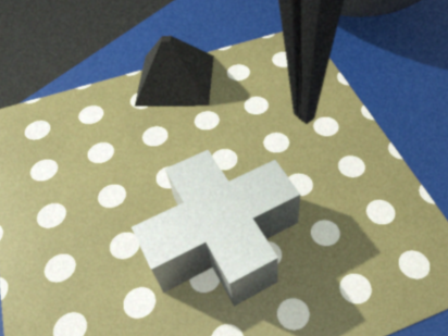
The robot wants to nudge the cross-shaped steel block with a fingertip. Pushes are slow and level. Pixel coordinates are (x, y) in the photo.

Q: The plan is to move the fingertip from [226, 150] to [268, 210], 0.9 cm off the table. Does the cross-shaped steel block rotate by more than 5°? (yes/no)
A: yes
